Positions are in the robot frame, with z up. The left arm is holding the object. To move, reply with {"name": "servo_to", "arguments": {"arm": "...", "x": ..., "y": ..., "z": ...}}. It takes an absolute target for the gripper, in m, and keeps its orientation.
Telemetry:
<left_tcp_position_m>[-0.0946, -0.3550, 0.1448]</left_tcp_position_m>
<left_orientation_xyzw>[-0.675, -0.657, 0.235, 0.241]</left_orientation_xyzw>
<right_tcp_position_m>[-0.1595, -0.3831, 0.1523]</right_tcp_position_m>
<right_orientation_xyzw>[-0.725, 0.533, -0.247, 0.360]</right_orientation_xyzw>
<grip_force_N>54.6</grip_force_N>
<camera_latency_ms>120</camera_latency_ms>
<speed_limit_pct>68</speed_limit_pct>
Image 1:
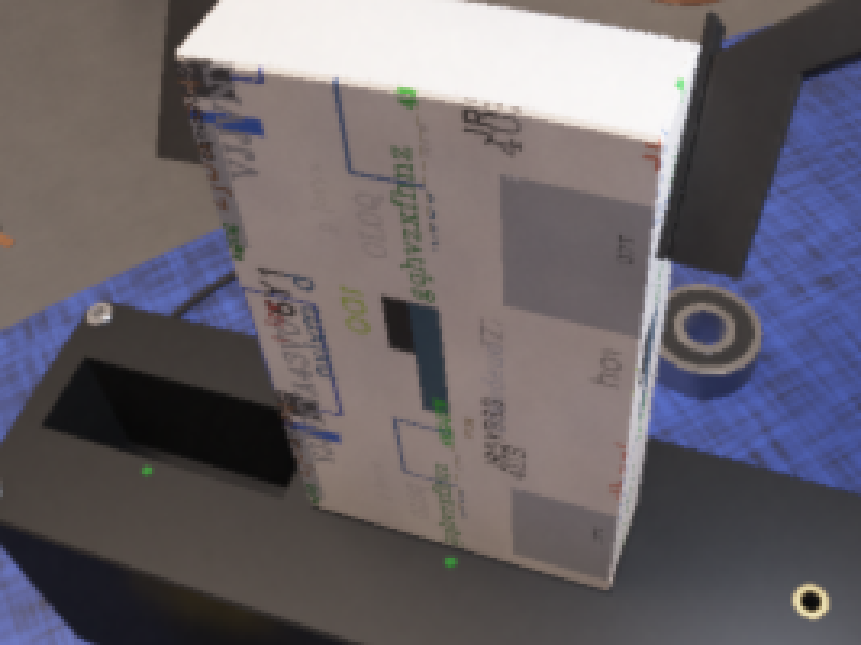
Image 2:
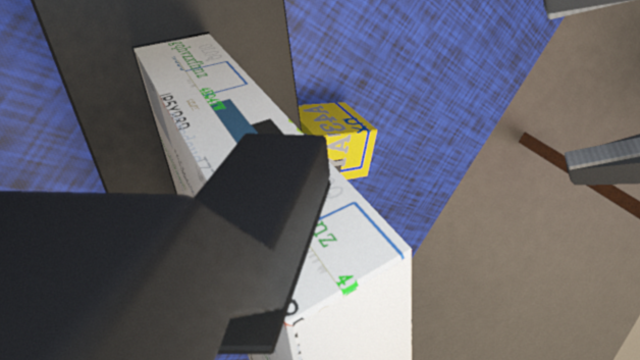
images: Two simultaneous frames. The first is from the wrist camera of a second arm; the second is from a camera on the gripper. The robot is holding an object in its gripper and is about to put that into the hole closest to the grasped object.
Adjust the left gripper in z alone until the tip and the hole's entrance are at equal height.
{"name": "servo_to", "arguments": {"arm": "left", "x": -0.0946, "y": -0.3550, "z": 0.1446}}
